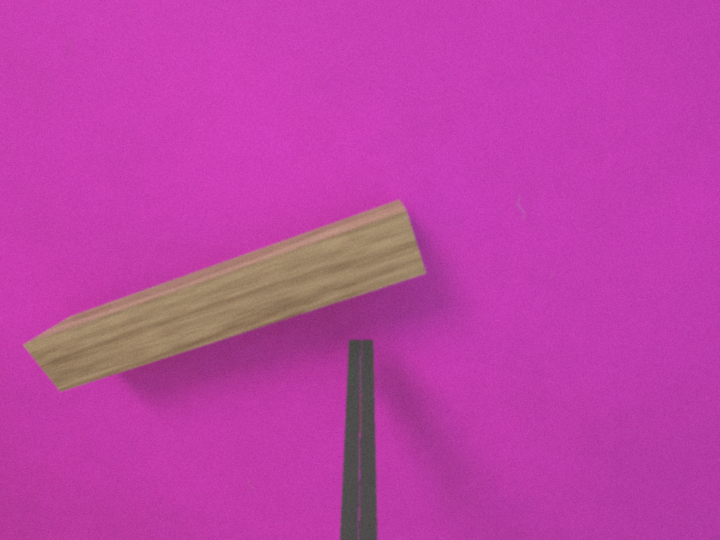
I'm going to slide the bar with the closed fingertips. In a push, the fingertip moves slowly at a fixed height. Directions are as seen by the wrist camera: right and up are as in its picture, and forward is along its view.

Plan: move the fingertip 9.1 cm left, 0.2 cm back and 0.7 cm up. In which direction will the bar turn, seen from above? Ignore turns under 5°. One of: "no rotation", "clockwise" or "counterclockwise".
clockwise
